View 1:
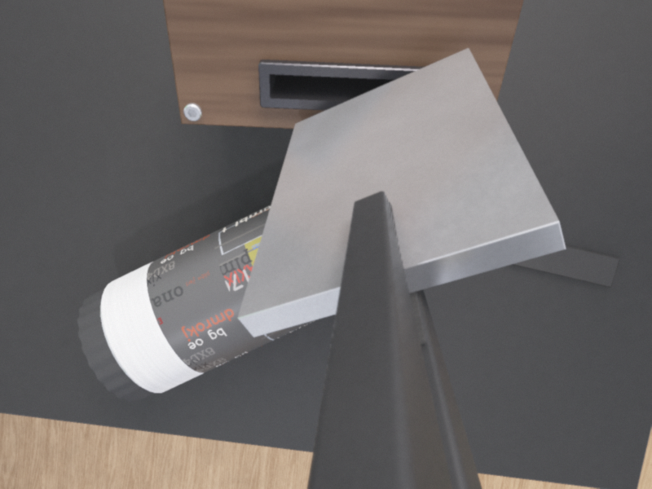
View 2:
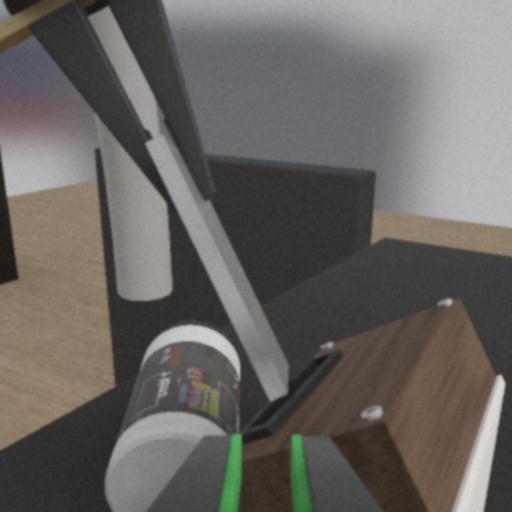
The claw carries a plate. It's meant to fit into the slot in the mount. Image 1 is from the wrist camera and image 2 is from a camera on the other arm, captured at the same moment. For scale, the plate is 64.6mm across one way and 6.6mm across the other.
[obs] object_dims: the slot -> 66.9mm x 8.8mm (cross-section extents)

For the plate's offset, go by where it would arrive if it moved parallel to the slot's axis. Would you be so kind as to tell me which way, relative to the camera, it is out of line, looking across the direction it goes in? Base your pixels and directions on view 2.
Toward the camera
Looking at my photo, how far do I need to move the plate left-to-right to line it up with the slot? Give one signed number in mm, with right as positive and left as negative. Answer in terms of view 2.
+3.2 mm
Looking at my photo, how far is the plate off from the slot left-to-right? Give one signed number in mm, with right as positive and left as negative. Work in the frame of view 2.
-3.2 mm
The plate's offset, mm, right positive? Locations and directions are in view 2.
-3.2 mm
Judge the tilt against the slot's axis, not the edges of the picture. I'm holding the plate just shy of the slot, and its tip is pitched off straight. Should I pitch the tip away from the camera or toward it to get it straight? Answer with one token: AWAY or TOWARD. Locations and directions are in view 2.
AWAY
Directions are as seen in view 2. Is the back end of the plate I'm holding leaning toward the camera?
No.
